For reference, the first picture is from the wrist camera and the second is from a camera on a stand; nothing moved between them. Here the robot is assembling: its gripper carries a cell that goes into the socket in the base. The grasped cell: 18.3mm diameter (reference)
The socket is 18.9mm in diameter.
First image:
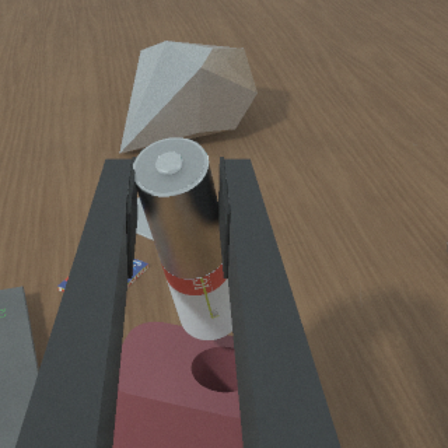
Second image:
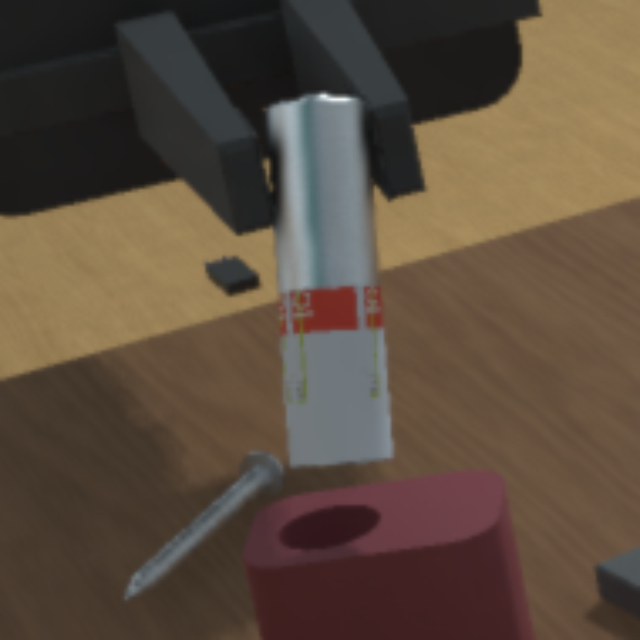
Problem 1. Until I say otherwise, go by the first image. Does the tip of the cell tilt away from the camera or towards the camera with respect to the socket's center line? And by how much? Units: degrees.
22 degrees away
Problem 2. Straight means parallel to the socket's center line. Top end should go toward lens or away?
away
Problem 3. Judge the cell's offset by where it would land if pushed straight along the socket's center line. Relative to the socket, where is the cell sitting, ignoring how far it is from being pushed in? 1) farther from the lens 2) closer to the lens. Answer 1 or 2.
1
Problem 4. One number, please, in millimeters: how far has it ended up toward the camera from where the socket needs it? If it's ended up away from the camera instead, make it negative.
-7.1 mm
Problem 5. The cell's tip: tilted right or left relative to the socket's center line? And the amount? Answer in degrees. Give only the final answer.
9 degrees right
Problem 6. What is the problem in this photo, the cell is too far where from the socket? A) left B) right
A
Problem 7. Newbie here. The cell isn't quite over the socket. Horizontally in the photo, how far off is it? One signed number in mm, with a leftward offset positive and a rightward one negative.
+4.2 mm
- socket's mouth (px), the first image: [223, 368]
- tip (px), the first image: [210, 312]
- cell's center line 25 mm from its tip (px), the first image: [196, 263]
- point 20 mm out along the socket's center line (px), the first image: [225, 311]
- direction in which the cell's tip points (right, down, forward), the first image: [0.18, 0.72, 0.67]
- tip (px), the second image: [341, 464]
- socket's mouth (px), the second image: [329, 527]
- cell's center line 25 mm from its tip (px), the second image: [331, 325]
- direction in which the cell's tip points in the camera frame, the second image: [0.08, 0.99, -0.06]
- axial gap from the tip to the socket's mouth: 14.2 mm
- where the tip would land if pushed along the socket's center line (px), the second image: [356, 536]
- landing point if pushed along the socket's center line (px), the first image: [209, 351]
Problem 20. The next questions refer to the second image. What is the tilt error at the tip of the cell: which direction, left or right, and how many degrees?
Left, 8°
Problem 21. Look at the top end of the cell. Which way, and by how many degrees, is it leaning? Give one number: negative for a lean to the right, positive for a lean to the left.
-8°
